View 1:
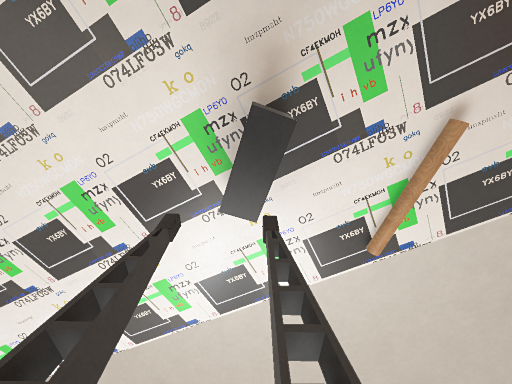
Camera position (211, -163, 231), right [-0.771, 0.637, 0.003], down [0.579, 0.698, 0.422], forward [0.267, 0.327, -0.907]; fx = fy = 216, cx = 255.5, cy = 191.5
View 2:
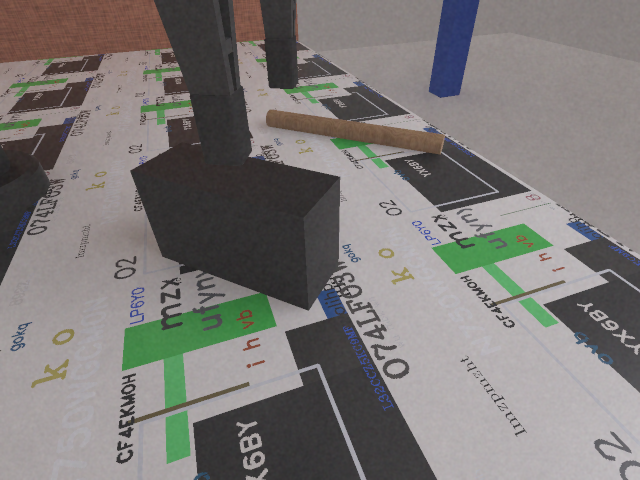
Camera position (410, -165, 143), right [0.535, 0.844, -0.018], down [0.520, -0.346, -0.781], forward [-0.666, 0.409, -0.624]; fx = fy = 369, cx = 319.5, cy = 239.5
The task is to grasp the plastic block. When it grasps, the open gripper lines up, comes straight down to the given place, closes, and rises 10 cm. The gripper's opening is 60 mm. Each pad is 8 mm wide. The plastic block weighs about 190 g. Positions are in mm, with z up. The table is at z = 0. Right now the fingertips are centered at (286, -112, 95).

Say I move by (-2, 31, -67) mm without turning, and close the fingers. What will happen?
It slips out as the fingers close.
